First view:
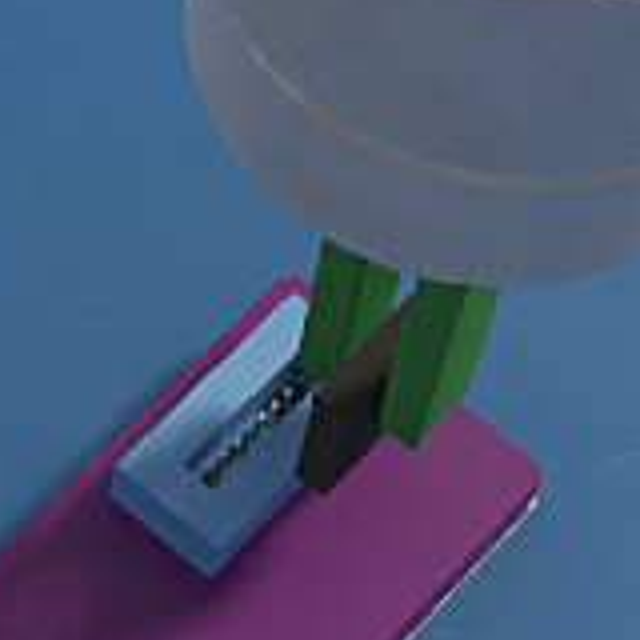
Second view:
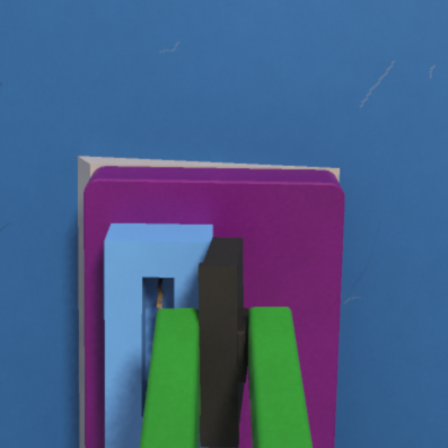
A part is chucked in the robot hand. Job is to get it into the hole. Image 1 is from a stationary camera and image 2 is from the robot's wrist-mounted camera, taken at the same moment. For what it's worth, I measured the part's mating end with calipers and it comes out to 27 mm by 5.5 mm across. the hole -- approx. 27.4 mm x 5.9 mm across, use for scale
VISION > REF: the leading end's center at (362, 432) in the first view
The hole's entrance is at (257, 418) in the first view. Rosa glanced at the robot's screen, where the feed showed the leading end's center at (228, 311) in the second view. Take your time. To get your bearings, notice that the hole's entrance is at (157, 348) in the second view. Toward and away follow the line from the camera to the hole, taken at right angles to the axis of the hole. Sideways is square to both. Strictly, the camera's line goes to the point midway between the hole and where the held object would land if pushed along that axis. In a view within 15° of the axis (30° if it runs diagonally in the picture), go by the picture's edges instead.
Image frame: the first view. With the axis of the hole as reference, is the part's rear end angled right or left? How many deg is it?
3 degrees left
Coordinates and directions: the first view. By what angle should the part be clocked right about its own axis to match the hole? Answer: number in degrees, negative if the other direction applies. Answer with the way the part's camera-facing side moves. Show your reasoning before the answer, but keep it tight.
Across its leading end, its midline runs from (347, 421) to (378, 442)
Matched to the hole, that would run from (347, 421) to (377, 442)
So it's rolled about 2° right
Answer: -2
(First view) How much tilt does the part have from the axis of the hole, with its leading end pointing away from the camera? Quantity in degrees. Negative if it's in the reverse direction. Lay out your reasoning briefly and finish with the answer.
If it were straight, the part would be seen about 31° from end-on
It's seen about 38° from end-on
Its rear end leans 38 - 31 = 7° away from the camera, so its leading end points towards the camera
Answer: -7
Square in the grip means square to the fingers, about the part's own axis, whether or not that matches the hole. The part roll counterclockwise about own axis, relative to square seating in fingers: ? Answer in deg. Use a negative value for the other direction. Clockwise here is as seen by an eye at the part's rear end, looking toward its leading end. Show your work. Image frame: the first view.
Across its leading end, its midline runs from (347, 421) to (378, 442)
Square in the fingers, that would run from (347, 421) to (378, 442)
So it's rolled about 0°
Answer: 0
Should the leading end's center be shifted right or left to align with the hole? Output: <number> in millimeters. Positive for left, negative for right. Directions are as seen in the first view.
+14.9
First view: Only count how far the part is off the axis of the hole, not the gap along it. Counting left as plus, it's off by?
-14.9 mm
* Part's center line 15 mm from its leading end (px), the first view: (381, 369)
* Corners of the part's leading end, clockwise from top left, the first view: (399, 367), (430, 388), (324, 498), (293, 476)
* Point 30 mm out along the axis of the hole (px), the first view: (292, 313)
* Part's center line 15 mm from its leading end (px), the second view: (221, 343)
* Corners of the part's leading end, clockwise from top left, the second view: (212, 236), (243, 237), (244, 385), (214, 384)
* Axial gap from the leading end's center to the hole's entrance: 1.7 mm
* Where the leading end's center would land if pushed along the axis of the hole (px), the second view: (228, 306)
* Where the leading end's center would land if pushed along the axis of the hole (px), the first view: (360, 437)
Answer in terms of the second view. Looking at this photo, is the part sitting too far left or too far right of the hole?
It's sitting too far right.
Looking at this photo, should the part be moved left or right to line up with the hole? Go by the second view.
It should be moved left.
